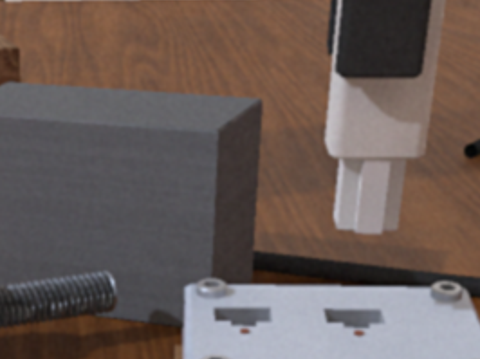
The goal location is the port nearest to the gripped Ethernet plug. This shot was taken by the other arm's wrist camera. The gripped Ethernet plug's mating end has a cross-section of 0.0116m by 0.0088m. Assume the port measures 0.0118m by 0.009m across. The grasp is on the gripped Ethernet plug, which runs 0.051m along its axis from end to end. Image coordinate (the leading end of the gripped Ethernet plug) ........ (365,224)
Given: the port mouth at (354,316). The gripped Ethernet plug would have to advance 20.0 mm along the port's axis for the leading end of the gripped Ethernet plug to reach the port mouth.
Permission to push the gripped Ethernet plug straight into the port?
Yes. It's lined up and straight, so push it straight in.
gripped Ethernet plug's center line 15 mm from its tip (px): (373,149)
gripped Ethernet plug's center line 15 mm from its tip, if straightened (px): (373,149)
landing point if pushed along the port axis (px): (354,316)
